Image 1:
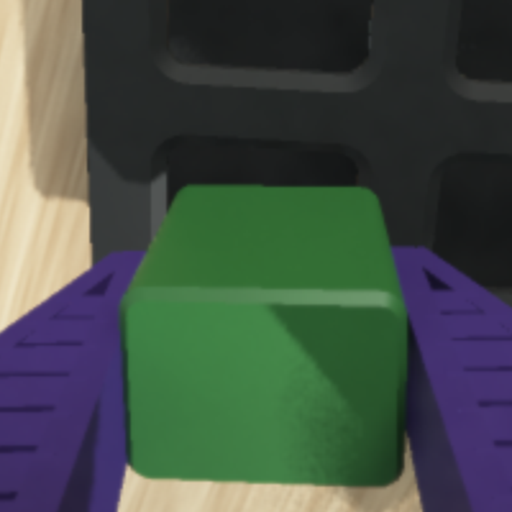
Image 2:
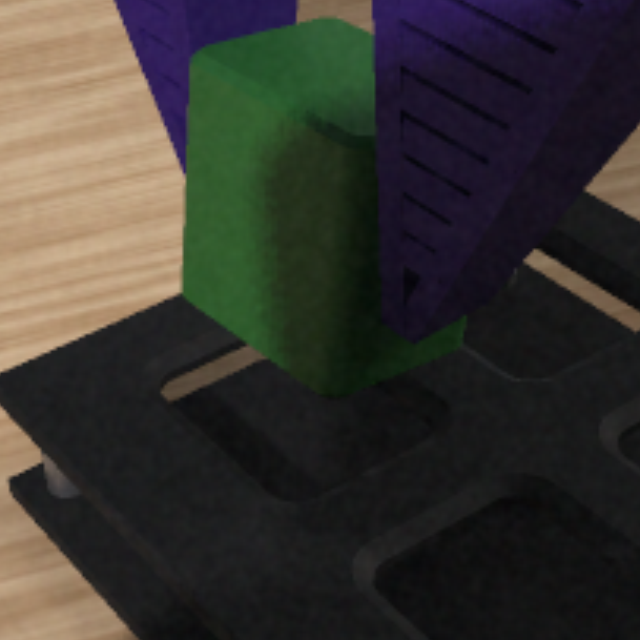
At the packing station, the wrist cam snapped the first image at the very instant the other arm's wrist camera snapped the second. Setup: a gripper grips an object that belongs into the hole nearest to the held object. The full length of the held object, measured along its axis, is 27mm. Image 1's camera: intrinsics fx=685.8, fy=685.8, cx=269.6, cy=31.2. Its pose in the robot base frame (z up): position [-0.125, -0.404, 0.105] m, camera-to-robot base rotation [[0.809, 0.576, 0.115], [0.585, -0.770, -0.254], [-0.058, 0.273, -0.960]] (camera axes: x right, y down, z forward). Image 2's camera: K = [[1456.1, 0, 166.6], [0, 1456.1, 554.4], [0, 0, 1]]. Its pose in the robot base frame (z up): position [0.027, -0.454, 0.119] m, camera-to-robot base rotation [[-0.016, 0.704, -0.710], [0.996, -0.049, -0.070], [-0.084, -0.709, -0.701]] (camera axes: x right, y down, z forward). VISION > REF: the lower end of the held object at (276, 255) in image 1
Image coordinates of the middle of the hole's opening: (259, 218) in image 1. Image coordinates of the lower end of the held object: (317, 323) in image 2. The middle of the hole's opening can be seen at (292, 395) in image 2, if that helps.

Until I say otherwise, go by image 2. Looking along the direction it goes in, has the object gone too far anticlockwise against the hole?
Yes
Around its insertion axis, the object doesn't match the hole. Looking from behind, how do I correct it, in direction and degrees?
Clockwise by 3.4°
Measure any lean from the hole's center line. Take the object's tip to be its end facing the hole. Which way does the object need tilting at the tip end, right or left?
Right
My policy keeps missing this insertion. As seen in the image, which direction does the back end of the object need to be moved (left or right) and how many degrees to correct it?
Left, 6.2 degrees
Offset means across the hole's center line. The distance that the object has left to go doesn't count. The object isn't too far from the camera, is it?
No, it isn't.
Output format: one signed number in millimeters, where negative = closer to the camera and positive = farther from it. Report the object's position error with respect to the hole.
-2
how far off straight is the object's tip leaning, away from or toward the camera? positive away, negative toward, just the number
-5.1°
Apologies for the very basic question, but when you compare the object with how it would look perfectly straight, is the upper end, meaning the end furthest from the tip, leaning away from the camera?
Yes
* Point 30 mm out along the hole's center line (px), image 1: (237, 378)
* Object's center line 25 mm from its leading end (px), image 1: (262, 382)
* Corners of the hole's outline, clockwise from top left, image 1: (164, 146), (361, 158), (350, 288), (164, 274)
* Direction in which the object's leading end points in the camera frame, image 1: [0.06, -0.14, 0.99]
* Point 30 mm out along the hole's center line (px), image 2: (284, 149)
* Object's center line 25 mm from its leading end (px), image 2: (343, 89)
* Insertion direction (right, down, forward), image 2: [0.08, 0.71, 0.70]
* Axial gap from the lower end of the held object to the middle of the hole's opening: 11 mm
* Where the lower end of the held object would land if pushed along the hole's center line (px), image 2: (318, 404)
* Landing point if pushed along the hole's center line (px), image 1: (280, 211)
